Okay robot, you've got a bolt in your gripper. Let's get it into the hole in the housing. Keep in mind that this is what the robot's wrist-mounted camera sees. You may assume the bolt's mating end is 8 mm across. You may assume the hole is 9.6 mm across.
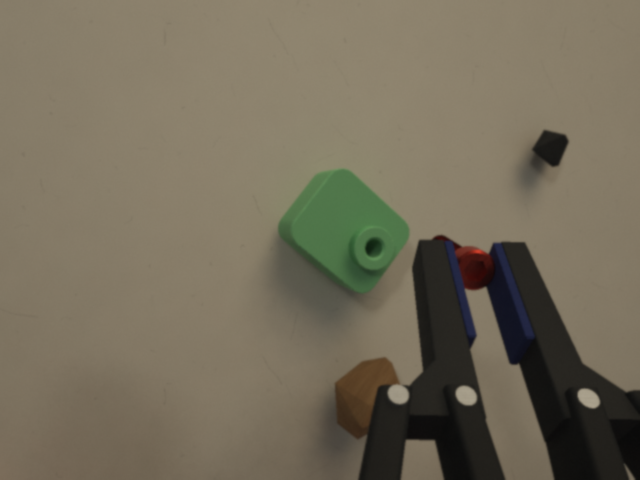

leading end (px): (439, 244)
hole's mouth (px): (374, 248)
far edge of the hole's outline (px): (383, 250)
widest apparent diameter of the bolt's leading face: 20 px
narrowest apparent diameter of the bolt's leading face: 19 px
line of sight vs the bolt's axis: 18°
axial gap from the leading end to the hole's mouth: 60.8 mm
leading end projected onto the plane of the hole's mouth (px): (370, 234)
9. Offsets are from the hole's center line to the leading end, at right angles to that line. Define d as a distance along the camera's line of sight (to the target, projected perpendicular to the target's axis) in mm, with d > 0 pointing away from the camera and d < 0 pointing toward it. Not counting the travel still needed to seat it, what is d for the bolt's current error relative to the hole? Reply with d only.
-3.8
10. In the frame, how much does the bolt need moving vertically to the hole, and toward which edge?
6.7 mm, toward the bottom edge
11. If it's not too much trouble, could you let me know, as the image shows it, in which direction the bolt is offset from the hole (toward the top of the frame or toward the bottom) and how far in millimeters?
Toward the top of the frame, 6.7 mm
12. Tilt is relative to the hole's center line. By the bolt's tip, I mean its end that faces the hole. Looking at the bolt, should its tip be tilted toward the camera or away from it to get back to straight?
toward
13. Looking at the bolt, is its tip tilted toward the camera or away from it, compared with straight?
away
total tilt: 20°
